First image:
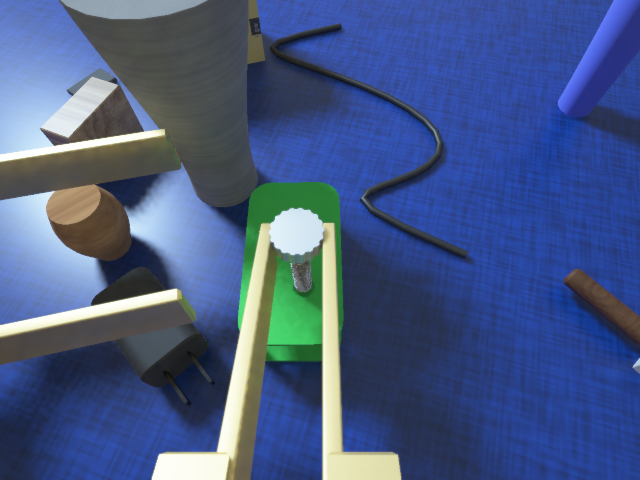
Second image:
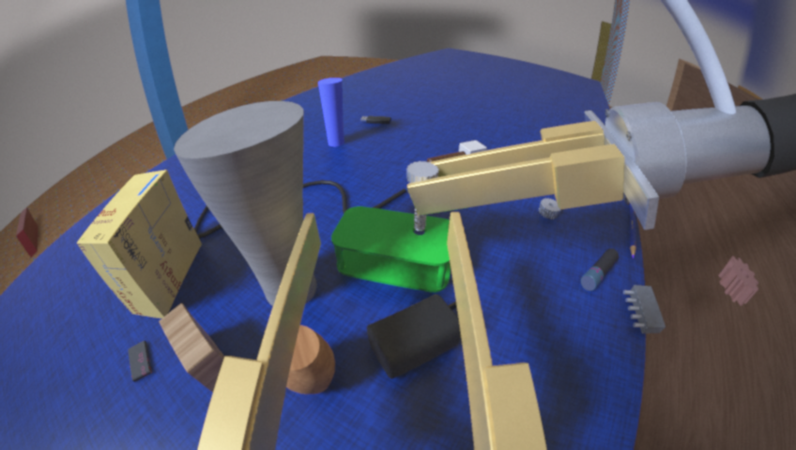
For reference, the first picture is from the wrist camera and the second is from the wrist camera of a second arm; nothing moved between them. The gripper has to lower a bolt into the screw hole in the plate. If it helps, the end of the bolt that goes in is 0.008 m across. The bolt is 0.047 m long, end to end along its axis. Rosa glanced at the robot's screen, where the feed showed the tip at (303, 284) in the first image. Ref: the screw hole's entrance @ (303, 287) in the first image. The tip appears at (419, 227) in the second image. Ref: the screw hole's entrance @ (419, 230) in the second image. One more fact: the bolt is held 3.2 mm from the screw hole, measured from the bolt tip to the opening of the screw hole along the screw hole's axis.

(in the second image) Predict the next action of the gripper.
It's lined up and straight, so guide it straight in.
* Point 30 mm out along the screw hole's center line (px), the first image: (300, 256)
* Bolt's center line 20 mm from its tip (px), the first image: (300, 264)
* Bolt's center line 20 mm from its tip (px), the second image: (421, 204)
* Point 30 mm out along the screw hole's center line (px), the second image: (421, 195)
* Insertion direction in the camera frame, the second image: [0.00, 0.76, 0.65]
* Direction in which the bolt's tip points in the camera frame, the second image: [0.00, 0.76, 0.65]
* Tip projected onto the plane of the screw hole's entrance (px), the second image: (419, 230)
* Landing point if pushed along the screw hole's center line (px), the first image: (303, 287)
